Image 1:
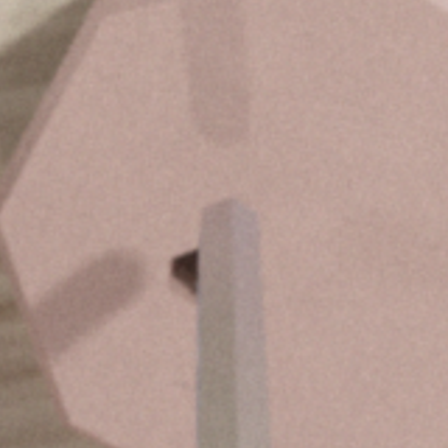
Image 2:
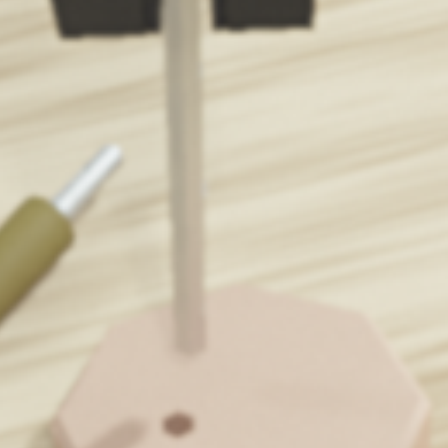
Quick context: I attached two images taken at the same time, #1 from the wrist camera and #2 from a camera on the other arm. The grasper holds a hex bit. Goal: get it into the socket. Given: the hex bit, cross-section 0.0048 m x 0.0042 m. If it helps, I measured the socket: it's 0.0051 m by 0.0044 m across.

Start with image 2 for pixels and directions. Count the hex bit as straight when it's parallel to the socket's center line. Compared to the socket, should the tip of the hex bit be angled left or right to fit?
Right.
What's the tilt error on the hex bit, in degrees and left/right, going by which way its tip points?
4° left
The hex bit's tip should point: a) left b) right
b
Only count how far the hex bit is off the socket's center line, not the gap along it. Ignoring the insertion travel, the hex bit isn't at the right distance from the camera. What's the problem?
It's too far from the camera.
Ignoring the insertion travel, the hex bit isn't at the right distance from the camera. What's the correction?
Bring it closer to the camera.
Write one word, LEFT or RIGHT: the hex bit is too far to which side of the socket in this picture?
RIGHT
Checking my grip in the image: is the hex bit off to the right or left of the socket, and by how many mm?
Right, 3.0 mm
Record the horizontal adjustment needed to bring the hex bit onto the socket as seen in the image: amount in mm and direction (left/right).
3.0 mm left
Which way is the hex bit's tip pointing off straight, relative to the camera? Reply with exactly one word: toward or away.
away
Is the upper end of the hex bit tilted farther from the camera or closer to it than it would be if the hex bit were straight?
closer
